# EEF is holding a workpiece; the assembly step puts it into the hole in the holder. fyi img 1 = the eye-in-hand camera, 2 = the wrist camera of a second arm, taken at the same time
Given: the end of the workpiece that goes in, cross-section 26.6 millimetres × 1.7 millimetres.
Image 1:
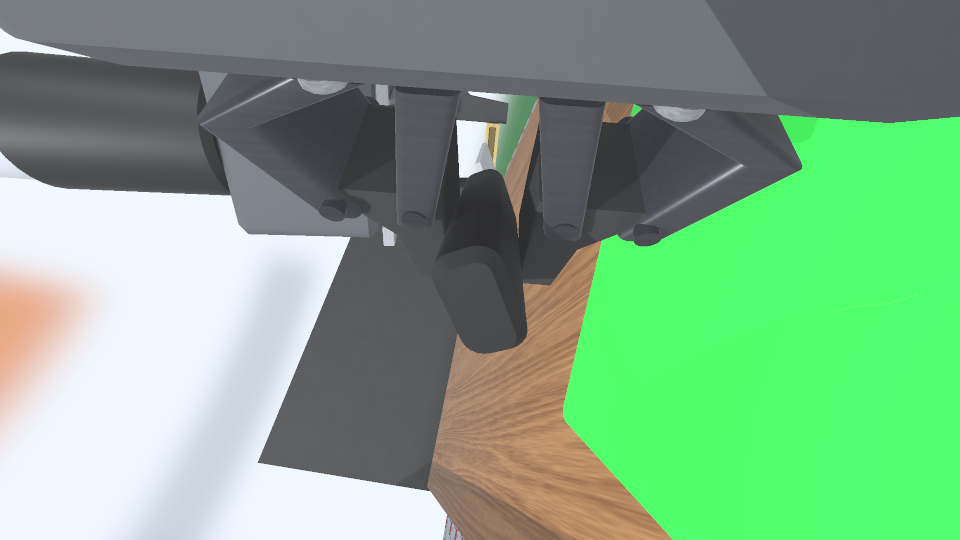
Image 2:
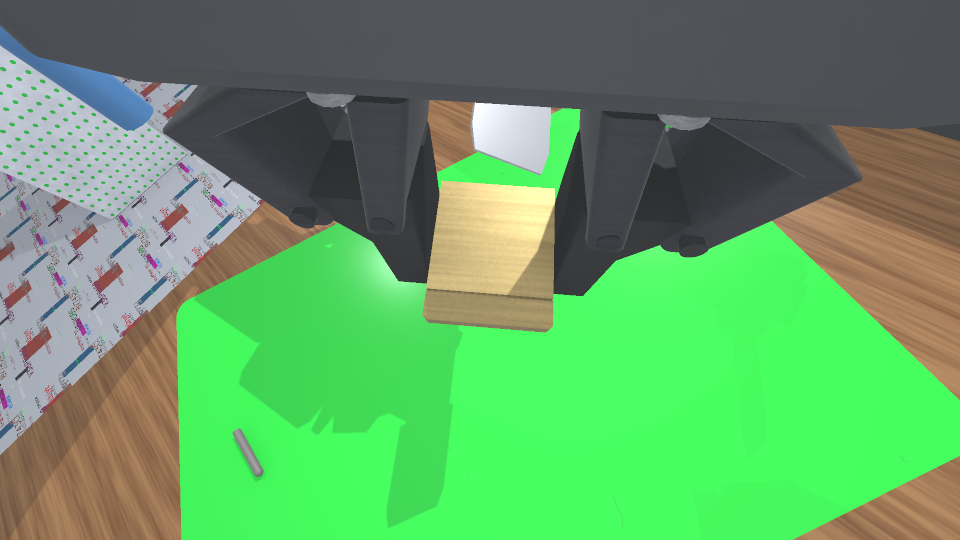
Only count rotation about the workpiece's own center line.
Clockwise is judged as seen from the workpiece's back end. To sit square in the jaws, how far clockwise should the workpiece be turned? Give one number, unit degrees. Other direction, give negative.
23.4
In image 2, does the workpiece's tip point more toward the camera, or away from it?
toward
